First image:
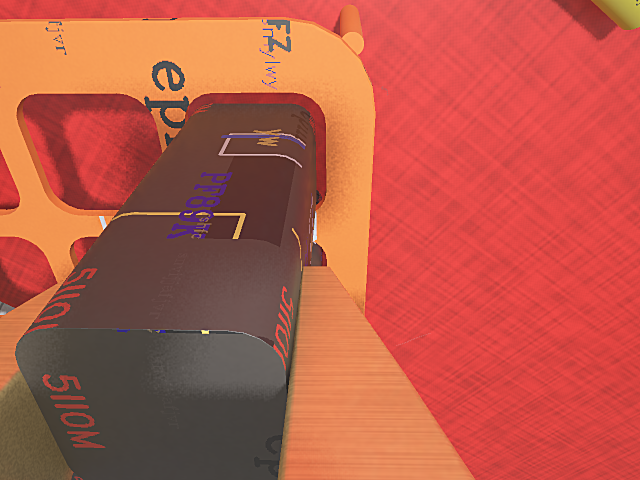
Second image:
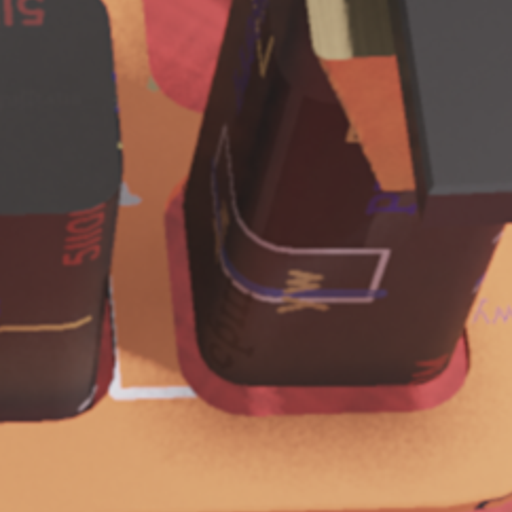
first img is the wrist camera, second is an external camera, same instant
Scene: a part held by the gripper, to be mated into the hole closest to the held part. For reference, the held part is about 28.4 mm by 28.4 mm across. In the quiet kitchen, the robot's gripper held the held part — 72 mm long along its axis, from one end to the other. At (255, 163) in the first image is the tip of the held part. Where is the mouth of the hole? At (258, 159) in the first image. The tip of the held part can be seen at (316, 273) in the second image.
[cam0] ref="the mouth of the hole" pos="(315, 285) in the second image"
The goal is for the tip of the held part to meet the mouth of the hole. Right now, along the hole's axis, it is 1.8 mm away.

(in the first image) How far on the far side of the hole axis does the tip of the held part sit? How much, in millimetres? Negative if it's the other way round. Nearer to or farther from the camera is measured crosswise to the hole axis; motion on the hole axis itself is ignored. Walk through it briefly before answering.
The first image: tip at (255, 163), hole at (258, 159)
The second image: tip at (316, 273), hole at (315, 285)
Let g be the gap along the axis, d the offset away from the first image's camera, and s the offset to the right in the first image
s ≈ -0.4 mm
In the first image it looks 1.0 mm out along the axis: 0.46 g + 0.89 d = 1.0
In the second image it looks -0.2 mm across the axis (right is positive): -1.0 d - 0.03 s = -0.2
Solving: g = 1.8 mm, d = 0.2 mm
Final answer: 0.2

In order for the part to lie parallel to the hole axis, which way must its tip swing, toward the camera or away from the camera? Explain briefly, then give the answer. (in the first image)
Tip at (255, 163)
50 mm back along its center line: (208, 299)
If it were straight, that would be at (213, 311)
The difference has a component of 10.2 px toward the camera
At about 4.7 px/mm, that's 10.2 / 4.7 = 2.2 mm
Its back end leans asin(2.2 / 50) = 3° that way, so its tip points away from the camera
Final answer: Toward

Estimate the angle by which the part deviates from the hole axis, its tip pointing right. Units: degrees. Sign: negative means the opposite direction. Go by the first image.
1
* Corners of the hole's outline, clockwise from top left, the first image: (179, 92), (325, 92), (326, 216), (201, 216)
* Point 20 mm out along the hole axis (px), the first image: (246, 203)
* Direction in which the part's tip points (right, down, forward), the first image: [0.04, -0.55, 0.84]
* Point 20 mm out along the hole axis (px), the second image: (337, 190)
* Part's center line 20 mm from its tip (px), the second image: (347, 176)
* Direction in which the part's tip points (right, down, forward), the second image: [-0.06, 0.57, 0.82]
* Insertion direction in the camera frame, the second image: [-0.01, 0.56, 0.83]
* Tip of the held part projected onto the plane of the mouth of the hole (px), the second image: (314, 281)
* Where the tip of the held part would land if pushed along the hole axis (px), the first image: (256, 159)
